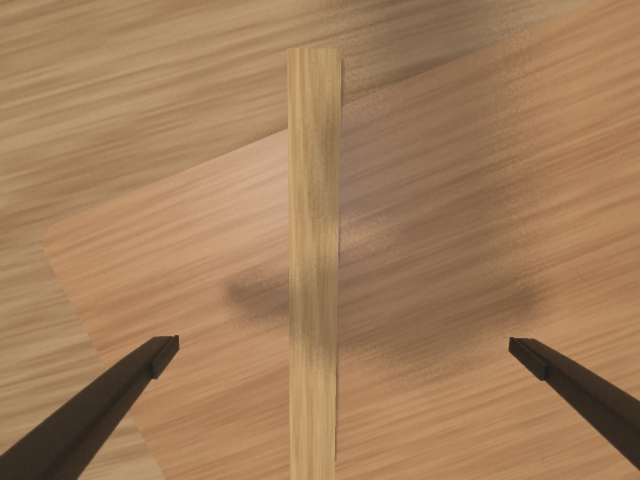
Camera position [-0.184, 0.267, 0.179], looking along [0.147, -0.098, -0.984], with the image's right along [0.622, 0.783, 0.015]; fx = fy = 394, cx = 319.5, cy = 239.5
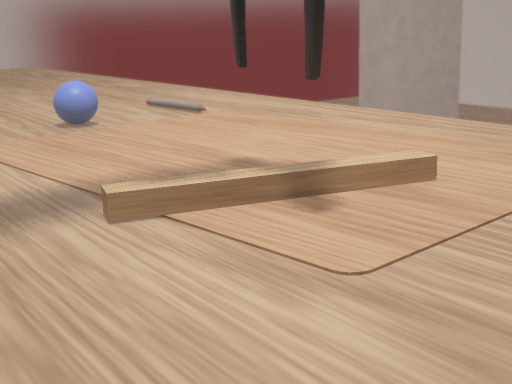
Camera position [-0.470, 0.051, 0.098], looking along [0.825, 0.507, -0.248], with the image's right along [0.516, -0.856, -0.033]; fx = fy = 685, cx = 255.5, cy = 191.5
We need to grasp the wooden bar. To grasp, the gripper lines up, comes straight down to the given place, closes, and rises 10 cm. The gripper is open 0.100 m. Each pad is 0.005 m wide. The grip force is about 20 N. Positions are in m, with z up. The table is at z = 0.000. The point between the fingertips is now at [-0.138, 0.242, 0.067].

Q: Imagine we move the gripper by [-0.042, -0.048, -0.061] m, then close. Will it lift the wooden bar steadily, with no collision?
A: No.
